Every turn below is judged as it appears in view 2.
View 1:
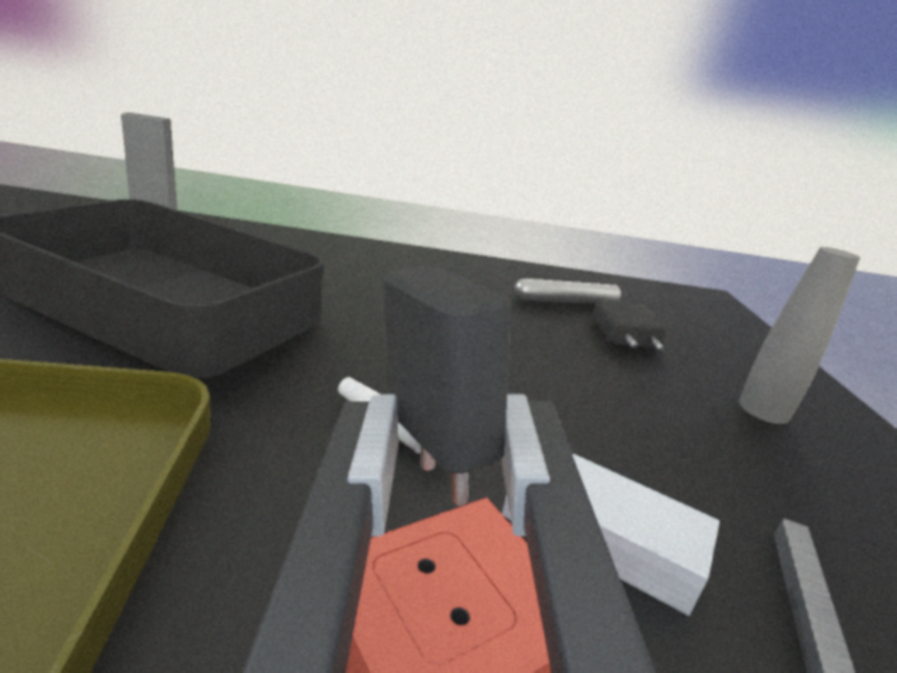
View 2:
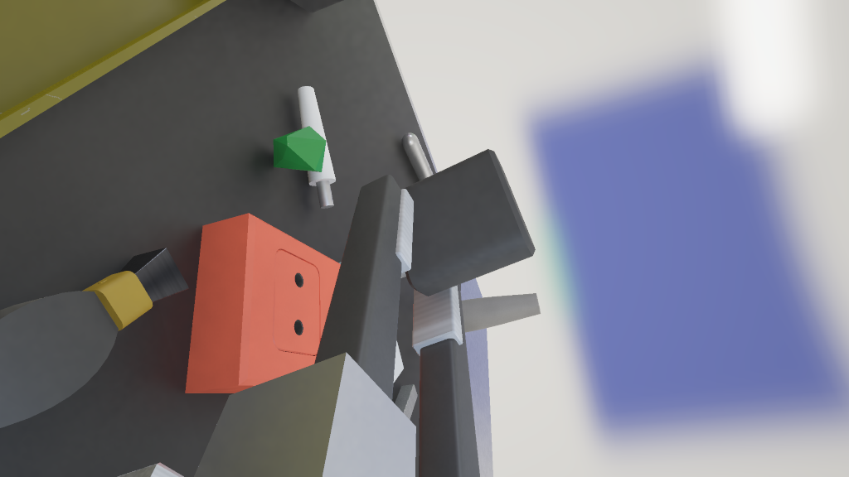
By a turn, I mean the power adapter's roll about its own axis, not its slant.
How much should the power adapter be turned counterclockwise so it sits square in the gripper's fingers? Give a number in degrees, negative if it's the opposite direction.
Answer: -30

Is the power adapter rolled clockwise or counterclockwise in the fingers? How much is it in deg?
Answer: Counterclockwise, 30 degrees
